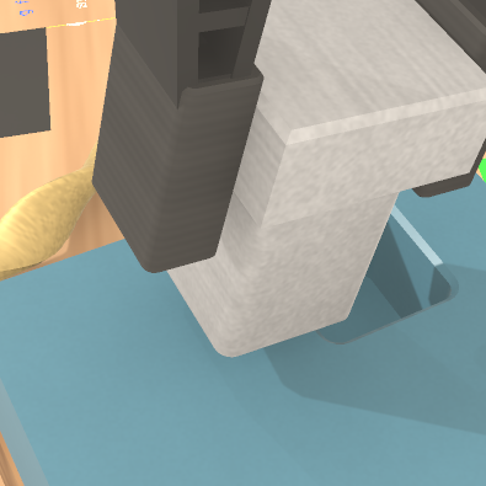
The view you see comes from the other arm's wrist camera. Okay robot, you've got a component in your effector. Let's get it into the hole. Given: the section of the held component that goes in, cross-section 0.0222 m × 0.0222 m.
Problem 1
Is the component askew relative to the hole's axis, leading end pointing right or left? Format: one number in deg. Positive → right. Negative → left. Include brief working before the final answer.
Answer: Leading end at (251, 286)
30 mm back along its center line: (299, 134)
If it were straight, that would be at (264, 134)
The difference has a component of 34.3 px right
At about 7.79 px/mm, that's 34.3 / 7.79 = 4.4 mm
Its back end leans asin(4.4 / 30) = 8° that way, so its leading end points left
Final answer: -8
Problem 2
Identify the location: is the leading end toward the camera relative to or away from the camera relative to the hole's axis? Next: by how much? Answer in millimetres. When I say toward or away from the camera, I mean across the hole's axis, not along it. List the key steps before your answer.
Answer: Leading end at (251, 286), hole at (357, 263)
Gap along the axis ≈ 3.2 mm
Pushed straight in, it lands at (250, 299)
Its miss has a component of 50.1 px toward the camera
Scale that way ≈ 5.03 px/mm
Offset = 50.1 / 5.03 = 10.0 mm
Final answer: 10.0 mm toward
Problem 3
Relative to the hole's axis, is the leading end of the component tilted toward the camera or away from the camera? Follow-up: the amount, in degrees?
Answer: 3 deg toward
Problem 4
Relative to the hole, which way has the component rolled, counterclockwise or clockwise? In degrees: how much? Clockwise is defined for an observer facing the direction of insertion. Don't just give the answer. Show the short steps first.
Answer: Across its leading end, its midline runs from (191, 304) to (308, 269)
Matched to the hole, that would run from (190, 303) to (308, 270)
So it's rolled about 1° counterclockwise
Final answer: 1 deg counterclockwise
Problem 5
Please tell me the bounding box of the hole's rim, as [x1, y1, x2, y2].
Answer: [257, 193, 459, 343]
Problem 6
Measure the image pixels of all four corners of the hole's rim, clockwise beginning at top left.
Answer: (257, 238), (378, 193), (459, 290), (332, 343)
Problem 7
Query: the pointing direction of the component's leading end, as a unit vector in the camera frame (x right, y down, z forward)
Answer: [-0.24, 0.72, 0.65]
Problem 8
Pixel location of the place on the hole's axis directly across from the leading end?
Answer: (359, 250)
